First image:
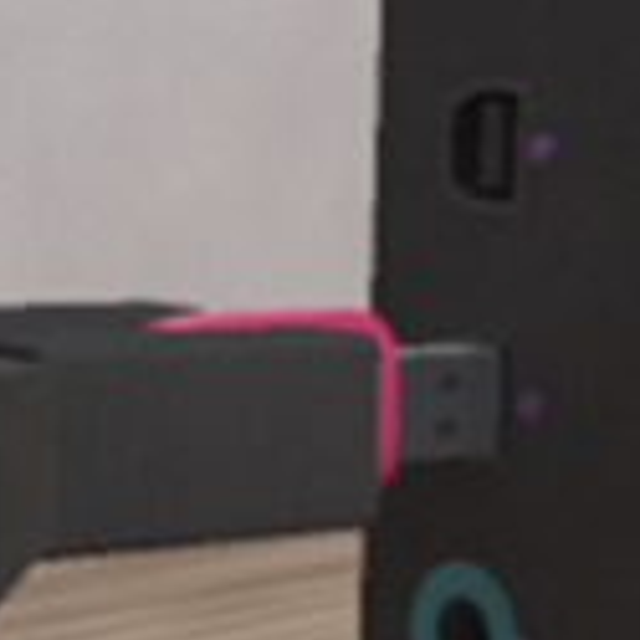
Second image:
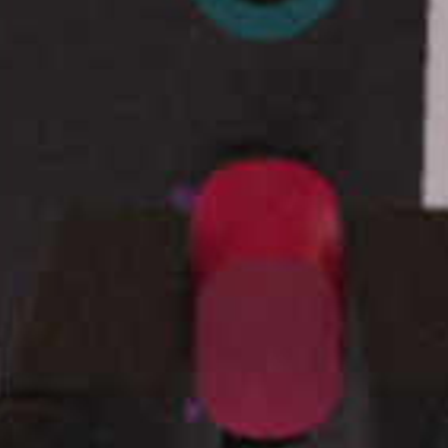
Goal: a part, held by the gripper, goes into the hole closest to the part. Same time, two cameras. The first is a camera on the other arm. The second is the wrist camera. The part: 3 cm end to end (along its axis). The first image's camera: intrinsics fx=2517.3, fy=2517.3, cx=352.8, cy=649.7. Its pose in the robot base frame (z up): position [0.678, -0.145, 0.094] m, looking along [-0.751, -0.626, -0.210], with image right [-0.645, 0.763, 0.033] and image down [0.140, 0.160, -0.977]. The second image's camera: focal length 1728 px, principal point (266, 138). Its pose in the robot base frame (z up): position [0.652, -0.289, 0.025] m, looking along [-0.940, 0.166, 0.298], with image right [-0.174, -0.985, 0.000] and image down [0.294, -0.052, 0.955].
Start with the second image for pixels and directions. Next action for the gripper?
It's lined up and straight, so push it straight in.
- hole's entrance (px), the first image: (473, 396)
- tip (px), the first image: (471, 396)
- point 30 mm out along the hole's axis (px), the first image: (163, 416)
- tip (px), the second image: (264, 196)
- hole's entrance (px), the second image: (264, 195)
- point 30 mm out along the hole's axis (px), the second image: (264, 345)
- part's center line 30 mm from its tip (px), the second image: (267, 346)
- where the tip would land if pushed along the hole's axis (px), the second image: (264, 196)
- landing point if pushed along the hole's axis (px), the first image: (473, 396)
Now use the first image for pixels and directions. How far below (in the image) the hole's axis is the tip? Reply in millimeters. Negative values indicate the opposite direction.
0.0
